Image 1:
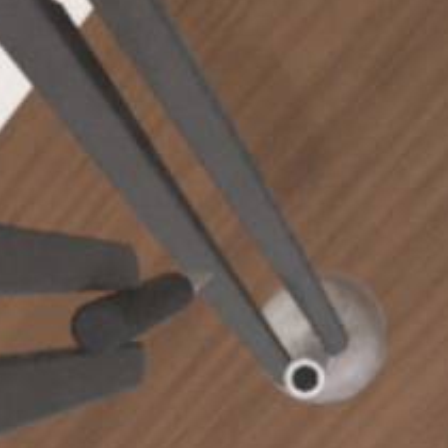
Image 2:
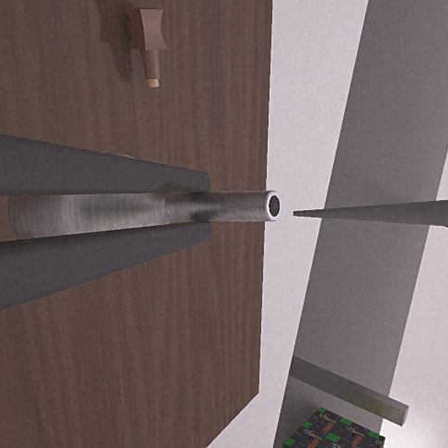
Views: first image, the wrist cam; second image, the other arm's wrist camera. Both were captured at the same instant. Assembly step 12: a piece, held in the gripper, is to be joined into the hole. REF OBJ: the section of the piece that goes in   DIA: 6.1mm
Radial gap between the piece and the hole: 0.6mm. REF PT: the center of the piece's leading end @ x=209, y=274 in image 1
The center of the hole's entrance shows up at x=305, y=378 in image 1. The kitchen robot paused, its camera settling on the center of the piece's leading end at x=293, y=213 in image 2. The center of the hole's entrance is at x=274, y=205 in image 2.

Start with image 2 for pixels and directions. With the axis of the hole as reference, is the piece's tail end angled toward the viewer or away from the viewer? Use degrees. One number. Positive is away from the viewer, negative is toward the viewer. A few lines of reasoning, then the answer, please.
If it were straight, the piece would be seen about 62° from end-on
It's seen about 62° from end-on
Its tail end leans 62 - 62 = 0°
Answer: 0

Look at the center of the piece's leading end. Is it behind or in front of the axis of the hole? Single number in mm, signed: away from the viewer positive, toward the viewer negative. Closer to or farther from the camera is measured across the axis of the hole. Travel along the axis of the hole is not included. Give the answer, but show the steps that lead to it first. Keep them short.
Tip at x=293, y=213, hole at x=274, y=205
Gap along the axis ≈ 25.6 mm
Pushed straight in, it lands at x=204, y=213
Its miss has a component of 68.7 px toward the viewer
Scale that way ≈ 1.96 px/mm
Offset = 68.7 / 1.96 = 35.1 mm
Answer: -35.1

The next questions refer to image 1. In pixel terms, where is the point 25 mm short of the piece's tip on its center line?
x=189, y=284

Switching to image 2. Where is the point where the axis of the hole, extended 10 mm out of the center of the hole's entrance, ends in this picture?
x=301, y=205

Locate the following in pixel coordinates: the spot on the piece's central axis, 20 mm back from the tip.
x=373, y=213

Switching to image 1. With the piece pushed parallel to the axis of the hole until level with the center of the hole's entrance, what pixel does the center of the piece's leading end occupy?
x=227, y=265

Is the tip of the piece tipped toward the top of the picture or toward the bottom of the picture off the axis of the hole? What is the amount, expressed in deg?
0°
